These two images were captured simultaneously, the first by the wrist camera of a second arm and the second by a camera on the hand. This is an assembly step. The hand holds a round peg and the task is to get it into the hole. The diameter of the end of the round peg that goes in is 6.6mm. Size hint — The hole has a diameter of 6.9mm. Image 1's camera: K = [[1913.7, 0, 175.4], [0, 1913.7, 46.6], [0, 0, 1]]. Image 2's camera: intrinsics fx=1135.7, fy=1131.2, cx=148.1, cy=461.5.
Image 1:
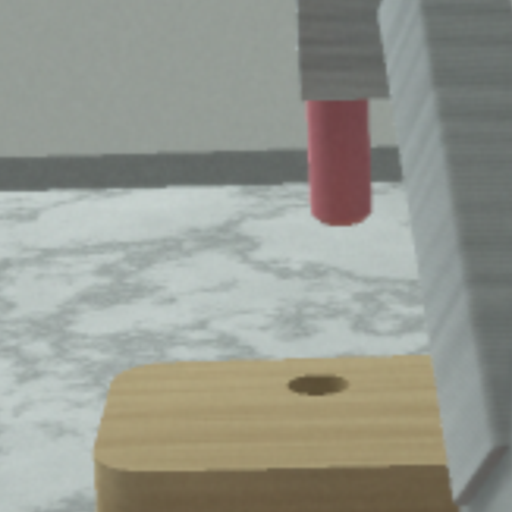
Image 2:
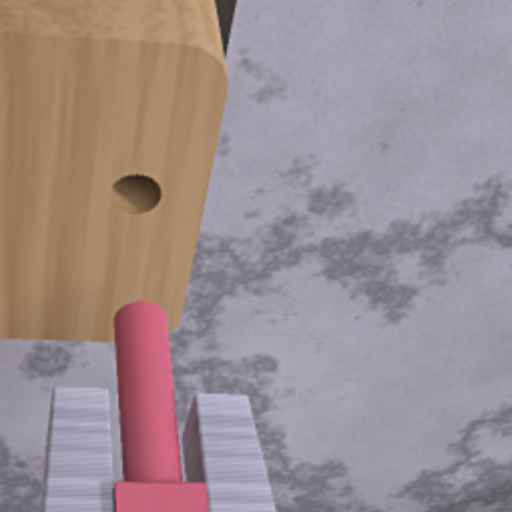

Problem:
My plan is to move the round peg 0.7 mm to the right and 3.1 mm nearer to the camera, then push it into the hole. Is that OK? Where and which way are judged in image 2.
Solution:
Yes. It's already straight, so go ahead.
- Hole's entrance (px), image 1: x=318, y=384
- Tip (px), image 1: x=341, y=220
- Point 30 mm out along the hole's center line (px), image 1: x=308, y=114
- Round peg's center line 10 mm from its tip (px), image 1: x=338, y=129
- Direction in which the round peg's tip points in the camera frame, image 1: [0.05, 0.99, 0.15]
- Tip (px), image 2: x=139, y=314
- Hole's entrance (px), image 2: x=135, y=194
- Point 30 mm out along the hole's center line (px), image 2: x=150, y=369
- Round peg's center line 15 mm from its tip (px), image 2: x=147, y=408
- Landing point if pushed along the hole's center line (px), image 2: x=131, y=212
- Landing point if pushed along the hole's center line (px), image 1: x=347, y=384
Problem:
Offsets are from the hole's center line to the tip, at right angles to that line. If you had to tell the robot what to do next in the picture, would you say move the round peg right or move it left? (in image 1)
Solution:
I'd say move it left.
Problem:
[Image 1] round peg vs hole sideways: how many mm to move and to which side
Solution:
3.2 mm, left
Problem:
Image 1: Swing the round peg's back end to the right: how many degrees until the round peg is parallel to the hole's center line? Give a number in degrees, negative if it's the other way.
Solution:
0
